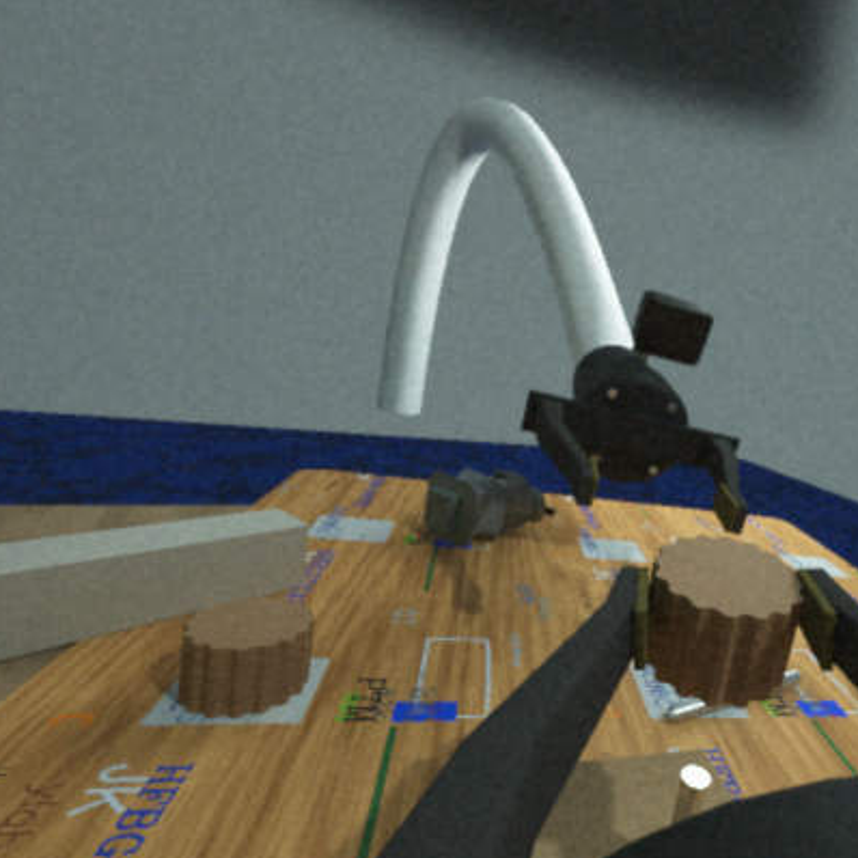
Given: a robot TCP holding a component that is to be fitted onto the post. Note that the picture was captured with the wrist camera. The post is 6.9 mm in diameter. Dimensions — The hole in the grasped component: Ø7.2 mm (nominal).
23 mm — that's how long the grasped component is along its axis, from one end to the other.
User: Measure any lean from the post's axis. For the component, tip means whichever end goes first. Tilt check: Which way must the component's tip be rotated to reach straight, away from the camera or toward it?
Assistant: The tip must be rotated 10° toward the camera.
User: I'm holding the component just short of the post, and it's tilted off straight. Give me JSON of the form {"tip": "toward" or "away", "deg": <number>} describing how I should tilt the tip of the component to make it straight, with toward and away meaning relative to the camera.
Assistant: {"tip": "toward", "deg": 10}
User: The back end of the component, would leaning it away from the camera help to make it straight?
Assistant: Yes
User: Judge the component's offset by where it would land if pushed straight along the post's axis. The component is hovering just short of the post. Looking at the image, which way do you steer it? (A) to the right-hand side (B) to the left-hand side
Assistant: A
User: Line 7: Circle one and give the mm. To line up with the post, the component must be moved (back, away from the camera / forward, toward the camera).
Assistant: Forward, toward the camera, 5 mm
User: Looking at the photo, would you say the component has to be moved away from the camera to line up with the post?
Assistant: No
